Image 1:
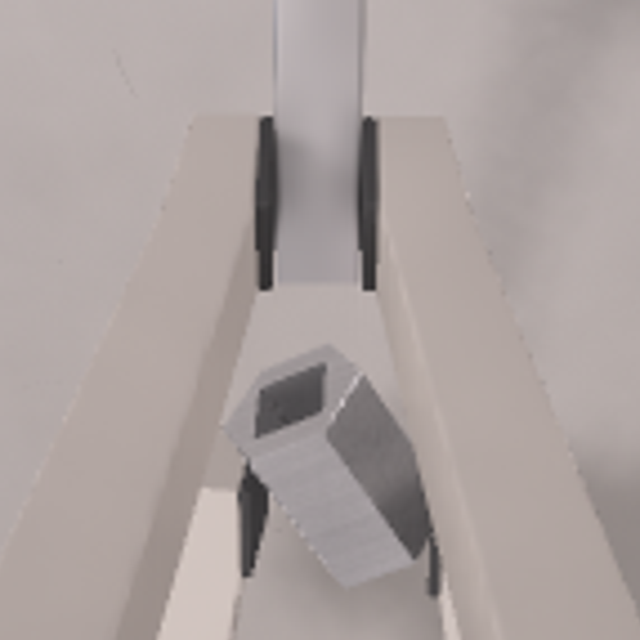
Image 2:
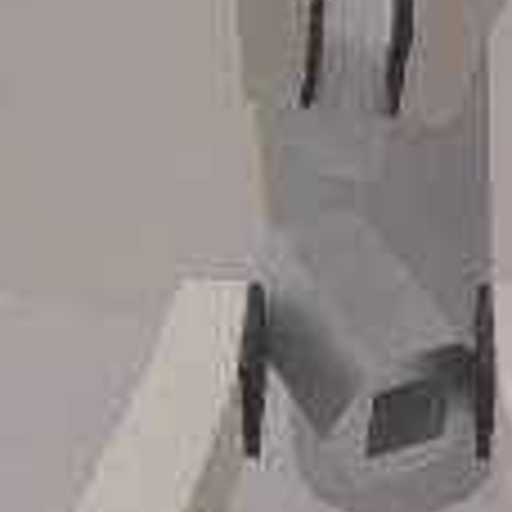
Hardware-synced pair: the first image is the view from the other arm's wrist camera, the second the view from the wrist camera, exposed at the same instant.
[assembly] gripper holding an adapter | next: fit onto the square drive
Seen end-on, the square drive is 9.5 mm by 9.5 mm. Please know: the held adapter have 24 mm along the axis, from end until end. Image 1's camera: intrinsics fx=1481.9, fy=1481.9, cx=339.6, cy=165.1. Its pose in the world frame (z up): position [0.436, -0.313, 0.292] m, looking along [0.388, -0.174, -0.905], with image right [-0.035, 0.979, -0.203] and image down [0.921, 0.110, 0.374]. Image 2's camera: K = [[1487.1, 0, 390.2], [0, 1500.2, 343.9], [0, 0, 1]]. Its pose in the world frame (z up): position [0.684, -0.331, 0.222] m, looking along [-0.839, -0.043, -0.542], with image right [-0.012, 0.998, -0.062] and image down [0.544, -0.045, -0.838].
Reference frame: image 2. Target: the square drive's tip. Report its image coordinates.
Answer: (347, 146)
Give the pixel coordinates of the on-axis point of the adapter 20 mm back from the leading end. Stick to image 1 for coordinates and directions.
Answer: (365, 504)
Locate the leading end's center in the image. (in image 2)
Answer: (307, 277)
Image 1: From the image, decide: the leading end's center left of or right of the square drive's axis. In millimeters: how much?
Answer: Left, 3.5 mm
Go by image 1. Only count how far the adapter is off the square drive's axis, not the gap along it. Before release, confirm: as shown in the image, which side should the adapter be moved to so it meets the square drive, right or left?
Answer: Right
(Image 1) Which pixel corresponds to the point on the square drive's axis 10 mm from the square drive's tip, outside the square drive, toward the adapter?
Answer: (318, 331)
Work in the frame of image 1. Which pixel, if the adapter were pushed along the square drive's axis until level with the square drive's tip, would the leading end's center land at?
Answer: (288, 245)
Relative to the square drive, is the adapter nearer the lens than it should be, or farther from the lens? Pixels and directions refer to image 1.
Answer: Farther
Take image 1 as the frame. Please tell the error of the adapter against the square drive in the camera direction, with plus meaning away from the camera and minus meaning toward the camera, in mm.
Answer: +3.5 mm
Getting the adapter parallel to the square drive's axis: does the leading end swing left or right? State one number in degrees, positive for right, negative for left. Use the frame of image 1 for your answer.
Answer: 29
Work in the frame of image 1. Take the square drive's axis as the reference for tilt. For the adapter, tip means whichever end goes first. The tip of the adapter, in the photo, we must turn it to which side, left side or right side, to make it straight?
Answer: right
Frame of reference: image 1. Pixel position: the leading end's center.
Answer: (290, 399)
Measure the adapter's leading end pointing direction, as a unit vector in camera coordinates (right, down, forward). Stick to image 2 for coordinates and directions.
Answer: [-0.48, -0.62, 0.62]
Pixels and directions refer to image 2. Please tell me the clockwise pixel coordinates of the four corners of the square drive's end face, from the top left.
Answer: (313, 109), (389, 119), (379, 182), (305, 173)
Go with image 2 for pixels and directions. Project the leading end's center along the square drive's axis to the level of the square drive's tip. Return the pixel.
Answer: (316, 166)
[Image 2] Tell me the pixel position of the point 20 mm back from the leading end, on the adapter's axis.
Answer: (390, 389)
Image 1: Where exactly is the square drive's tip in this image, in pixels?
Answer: (318, 261)
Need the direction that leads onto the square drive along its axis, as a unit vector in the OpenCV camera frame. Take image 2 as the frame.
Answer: [0.00, -0.64, 0.77]
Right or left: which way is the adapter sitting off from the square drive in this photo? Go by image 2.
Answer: left
